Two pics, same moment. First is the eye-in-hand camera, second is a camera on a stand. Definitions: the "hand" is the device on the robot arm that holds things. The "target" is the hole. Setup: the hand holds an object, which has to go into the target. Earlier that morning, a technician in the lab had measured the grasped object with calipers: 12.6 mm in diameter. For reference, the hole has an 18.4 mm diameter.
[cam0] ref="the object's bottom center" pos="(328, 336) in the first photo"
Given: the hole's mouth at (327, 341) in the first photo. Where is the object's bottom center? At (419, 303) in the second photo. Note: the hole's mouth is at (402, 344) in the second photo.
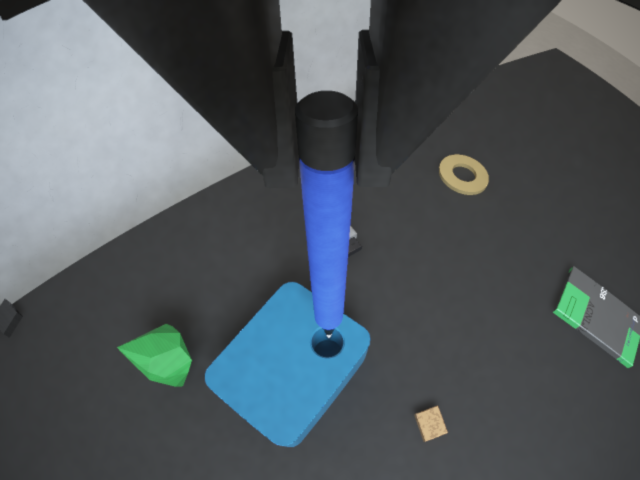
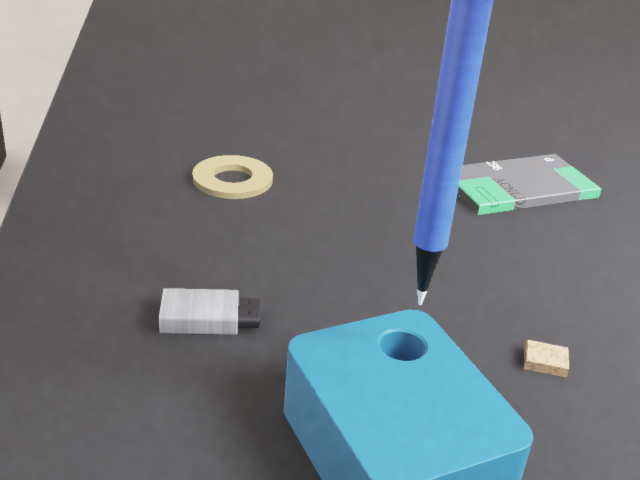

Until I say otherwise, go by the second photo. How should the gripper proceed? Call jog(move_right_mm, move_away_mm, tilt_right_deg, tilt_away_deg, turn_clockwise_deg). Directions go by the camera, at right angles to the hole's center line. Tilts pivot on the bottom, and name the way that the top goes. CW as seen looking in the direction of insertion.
jog(-4.0, 0.3, 0, 0, 0)
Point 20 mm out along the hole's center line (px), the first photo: (327, 329)
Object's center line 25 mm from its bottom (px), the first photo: (328, 318)
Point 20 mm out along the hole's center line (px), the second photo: (409, 303)
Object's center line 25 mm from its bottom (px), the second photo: (429, 249)
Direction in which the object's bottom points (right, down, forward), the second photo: [-0.07, 0.84, 0.53]
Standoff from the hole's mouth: 21 mm
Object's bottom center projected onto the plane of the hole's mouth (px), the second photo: (412, 346)
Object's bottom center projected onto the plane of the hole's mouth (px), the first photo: (329, 348)
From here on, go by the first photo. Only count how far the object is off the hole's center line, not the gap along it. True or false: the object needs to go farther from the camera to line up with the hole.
True
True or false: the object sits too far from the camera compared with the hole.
False
